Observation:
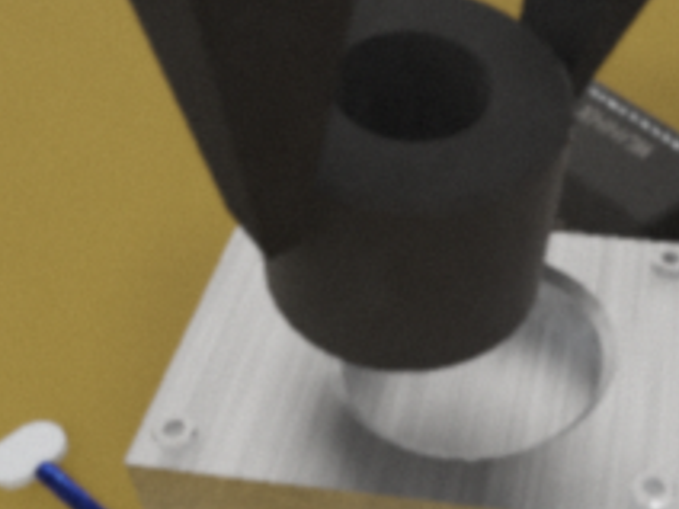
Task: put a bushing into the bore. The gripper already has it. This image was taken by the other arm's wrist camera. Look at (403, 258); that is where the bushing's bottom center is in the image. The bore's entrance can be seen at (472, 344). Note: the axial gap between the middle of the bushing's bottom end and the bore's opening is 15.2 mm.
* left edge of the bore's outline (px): (340, 351)
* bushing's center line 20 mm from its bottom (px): (408, 155)
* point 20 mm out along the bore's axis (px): (469, 241)
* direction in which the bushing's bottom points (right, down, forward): [-0.09, 0.56, 0.82]
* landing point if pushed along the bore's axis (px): (410, 335)

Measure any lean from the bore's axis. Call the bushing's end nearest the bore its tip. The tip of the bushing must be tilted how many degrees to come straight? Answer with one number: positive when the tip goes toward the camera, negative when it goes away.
+8.7°

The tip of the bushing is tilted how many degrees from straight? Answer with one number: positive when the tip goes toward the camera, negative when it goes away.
-8.7°

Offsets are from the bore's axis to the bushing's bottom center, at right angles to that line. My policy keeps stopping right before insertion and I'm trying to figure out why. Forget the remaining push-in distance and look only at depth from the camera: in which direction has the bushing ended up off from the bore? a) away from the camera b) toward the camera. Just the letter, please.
a

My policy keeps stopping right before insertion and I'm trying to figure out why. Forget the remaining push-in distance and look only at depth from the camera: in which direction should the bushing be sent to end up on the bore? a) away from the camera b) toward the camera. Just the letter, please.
b

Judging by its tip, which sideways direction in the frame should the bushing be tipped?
Right
